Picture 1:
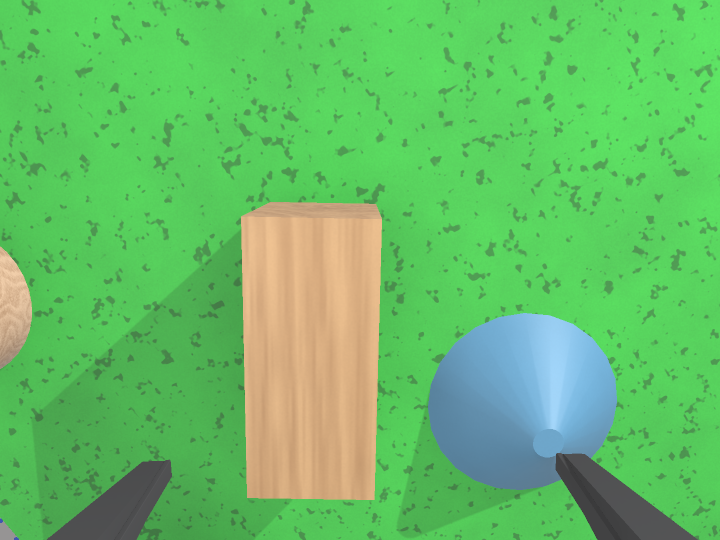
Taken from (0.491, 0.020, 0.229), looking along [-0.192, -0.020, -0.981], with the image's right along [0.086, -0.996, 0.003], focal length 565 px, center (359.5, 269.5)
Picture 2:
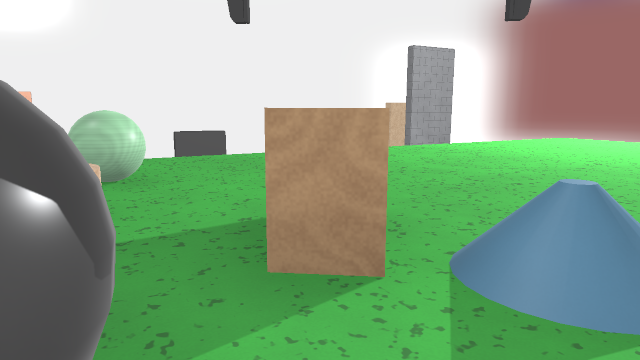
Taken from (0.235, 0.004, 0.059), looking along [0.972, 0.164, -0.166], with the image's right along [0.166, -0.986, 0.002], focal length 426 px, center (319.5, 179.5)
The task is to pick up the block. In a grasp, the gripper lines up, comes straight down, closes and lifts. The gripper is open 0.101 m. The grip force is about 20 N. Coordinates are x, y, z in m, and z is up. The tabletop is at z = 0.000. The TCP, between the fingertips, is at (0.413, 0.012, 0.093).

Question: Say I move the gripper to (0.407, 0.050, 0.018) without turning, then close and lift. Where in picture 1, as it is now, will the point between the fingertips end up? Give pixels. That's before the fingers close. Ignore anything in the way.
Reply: (264, 369)

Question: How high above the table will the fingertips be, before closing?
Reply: 0.018 m

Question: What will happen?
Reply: It's held firmly, and lifts cleanly.
